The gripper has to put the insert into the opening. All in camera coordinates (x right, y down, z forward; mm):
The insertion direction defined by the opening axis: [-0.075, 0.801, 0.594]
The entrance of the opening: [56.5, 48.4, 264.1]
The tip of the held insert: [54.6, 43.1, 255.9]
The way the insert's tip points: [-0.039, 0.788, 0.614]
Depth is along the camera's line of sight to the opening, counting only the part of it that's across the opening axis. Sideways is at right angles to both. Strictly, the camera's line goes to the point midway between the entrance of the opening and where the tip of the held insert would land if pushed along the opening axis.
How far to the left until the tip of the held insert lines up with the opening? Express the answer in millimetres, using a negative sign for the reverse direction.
-1.2

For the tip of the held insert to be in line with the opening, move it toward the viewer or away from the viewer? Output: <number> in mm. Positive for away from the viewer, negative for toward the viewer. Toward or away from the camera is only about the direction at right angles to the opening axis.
4.1

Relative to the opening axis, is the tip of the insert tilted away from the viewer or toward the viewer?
Away

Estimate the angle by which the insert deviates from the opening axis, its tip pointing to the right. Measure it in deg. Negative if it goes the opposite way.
1
